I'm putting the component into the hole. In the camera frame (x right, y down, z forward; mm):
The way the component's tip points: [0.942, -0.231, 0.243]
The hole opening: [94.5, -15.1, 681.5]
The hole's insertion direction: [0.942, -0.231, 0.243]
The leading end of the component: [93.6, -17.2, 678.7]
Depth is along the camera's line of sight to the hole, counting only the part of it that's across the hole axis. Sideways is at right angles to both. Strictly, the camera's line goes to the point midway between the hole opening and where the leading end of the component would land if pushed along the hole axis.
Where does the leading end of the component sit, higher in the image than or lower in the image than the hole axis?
higher
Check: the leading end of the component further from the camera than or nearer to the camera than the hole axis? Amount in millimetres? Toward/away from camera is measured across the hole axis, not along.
nearer, 3 mm
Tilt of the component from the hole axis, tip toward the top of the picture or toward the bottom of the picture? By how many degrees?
0 degrees
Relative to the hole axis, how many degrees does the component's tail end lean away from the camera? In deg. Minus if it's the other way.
0
